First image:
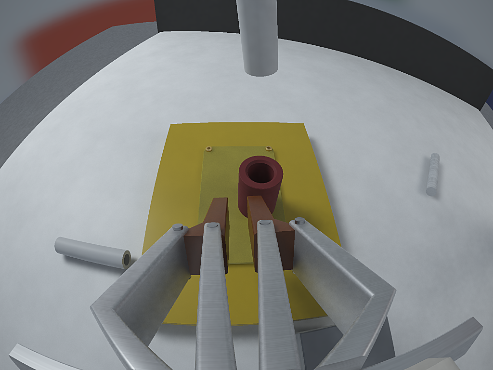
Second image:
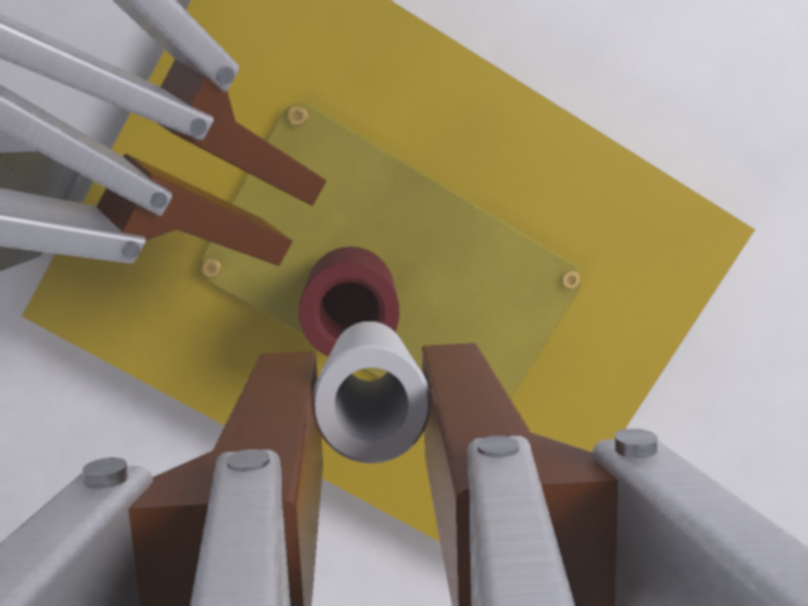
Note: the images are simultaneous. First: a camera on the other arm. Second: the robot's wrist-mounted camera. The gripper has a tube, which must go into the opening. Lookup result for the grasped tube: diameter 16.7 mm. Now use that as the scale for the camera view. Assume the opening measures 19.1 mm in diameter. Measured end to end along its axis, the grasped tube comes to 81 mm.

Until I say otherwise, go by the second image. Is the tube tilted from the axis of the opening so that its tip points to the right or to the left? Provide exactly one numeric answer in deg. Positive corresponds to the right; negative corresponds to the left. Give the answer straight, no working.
0
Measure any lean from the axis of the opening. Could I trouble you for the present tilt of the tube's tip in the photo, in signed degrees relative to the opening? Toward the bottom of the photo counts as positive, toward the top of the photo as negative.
+9°
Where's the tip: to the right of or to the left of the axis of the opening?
Right
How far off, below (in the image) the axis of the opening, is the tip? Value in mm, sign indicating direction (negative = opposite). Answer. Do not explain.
-4.0
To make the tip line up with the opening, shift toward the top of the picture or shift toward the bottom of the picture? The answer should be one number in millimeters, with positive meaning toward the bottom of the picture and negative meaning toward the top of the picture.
4.0
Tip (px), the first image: (261, 68)
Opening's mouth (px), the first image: (261, 171)
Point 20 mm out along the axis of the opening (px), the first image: (263, 150)
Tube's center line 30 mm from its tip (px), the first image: (257, 11)
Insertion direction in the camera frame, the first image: [-0.04, 0.61, 0.79]
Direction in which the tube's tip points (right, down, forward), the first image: [0.09, 0.53, 0.84]
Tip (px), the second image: (369, 357)
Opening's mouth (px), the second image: (349, 312)
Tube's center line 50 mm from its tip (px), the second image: (370, 380)
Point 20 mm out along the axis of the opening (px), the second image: (348, 325)
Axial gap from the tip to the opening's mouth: 75.6 mm
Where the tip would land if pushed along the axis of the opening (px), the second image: (366, 299)
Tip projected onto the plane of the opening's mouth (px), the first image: (252, 168)
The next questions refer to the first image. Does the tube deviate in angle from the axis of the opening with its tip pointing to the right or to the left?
Right
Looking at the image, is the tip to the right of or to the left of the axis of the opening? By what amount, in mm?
Left, 6.5 mm
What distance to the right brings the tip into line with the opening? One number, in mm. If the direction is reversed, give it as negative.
6.5
